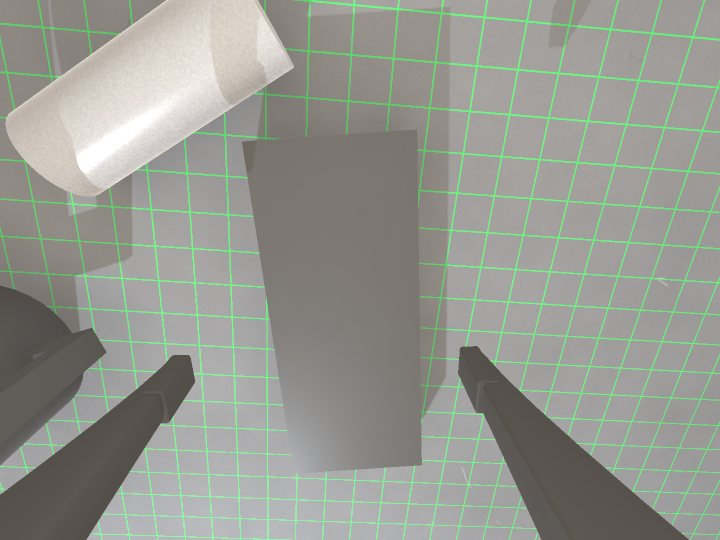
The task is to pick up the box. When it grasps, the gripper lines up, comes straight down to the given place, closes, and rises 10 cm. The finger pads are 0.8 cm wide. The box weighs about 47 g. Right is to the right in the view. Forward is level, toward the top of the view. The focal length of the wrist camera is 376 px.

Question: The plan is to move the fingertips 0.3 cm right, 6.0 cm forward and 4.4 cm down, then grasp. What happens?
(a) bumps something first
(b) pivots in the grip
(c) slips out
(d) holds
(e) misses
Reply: d
